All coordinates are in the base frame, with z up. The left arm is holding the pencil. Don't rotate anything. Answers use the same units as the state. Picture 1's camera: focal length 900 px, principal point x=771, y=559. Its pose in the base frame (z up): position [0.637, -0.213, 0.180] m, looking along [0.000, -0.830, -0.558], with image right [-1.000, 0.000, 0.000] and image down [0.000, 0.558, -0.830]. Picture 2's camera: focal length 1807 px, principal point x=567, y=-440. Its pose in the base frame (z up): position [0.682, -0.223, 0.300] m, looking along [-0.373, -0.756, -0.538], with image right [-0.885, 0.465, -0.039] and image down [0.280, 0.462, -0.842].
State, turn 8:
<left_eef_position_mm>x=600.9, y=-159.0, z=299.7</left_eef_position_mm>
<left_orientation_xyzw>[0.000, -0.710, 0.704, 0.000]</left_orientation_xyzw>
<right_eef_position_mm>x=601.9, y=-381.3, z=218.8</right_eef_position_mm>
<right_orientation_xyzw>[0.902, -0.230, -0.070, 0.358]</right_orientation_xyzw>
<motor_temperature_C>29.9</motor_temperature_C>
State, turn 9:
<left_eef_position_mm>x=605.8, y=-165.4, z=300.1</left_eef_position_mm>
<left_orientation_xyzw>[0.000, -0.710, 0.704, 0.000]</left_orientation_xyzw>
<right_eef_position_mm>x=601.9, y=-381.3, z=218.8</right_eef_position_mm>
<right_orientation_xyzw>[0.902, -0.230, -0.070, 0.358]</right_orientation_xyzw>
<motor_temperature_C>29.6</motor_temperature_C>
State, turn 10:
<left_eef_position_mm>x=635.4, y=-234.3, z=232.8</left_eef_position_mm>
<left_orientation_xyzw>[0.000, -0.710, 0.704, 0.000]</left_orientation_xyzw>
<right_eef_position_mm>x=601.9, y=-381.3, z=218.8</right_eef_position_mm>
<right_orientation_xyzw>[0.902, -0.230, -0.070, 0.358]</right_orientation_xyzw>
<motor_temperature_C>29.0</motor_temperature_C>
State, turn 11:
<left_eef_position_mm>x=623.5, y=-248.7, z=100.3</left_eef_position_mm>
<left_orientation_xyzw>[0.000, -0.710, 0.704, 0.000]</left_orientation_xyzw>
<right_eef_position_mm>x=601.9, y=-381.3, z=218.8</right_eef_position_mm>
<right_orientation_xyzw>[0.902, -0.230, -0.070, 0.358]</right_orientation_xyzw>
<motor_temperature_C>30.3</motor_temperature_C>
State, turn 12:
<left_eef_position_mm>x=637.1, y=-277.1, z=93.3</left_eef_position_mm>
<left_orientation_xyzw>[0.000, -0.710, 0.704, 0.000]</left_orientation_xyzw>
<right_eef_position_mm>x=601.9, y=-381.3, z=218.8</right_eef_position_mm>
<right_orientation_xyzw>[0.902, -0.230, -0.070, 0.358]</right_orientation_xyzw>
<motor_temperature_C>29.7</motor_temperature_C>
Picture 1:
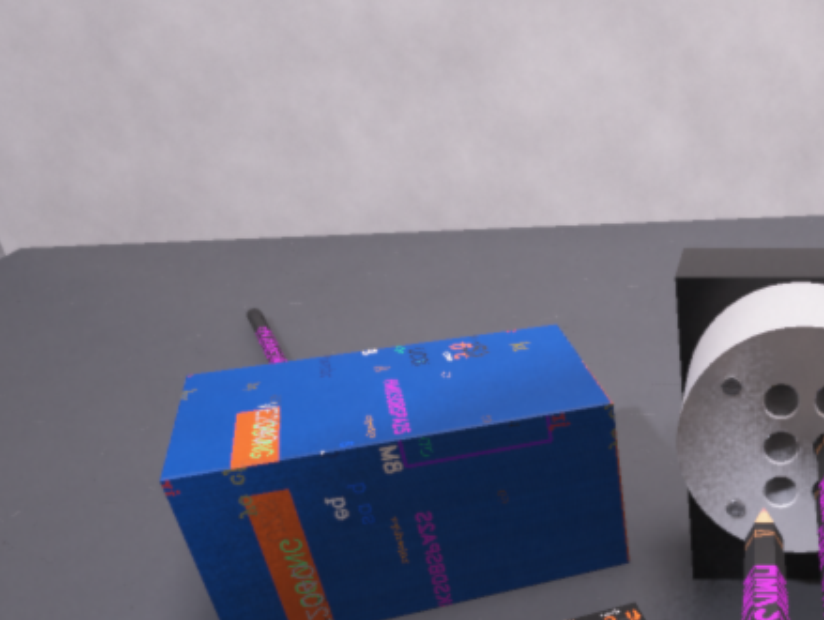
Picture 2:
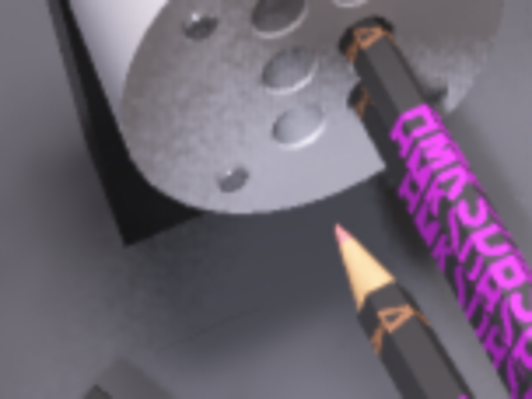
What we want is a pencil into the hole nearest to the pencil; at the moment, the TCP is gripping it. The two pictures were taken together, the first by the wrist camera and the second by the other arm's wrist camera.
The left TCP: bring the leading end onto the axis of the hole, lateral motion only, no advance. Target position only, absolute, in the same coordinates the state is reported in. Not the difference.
x=632.7, y=-277.1, z=93.3
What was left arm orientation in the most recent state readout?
[0.000, -0.710, 0.704, 0.000]
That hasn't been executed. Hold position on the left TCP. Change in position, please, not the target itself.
x=0.0, y=0.0, z=0.0
